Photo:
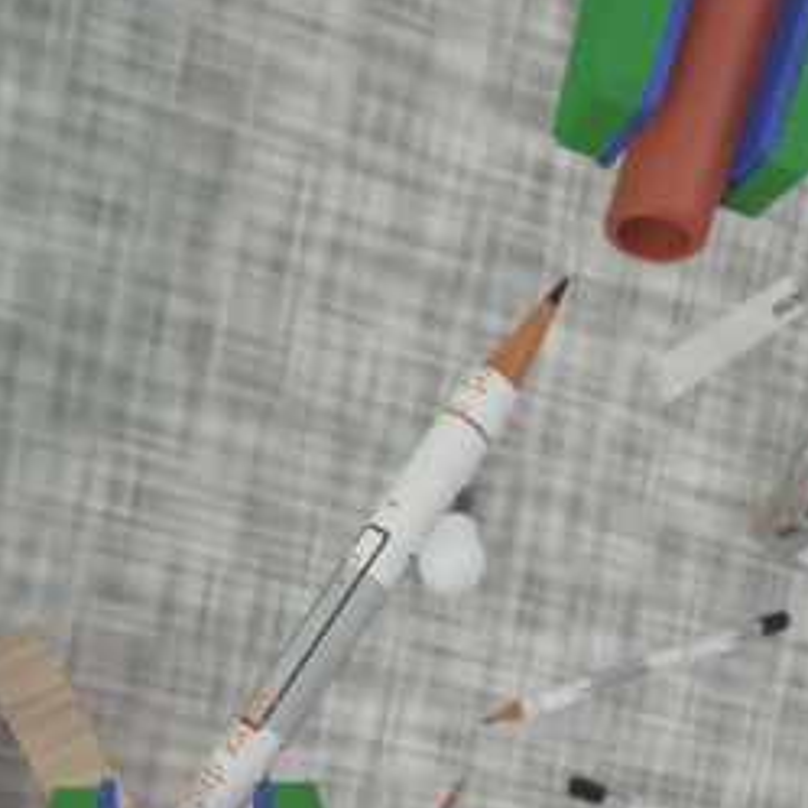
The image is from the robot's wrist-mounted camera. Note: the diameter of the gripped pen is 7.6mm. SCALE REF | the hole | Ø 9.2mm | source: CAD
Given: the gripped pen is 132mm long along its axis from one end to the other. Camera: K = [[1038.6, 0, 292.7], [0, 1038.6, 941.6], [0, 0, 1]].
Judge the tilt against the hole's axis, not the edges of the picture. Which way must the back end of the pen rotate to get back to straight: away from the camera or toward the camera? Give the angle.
Away from the camera, 5.3°
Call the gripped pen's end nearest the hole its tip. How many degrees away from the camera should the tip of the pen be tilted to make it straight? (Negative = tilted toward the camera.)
-5.3°
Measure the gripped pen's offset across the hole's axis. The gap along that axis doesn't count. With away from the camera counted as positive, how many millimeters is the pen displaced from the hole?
1.3 mm
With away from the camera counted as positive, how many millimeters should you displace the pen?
-1.3 mm
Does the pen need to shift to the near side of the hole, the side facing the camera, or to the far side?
near
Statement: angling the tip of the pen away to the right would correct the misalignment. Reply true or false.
false
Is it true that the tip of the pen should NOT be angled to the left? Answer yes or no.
no
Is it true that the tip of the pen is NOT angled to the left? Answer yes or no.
yes
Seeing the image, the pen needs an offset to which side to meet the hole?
The right
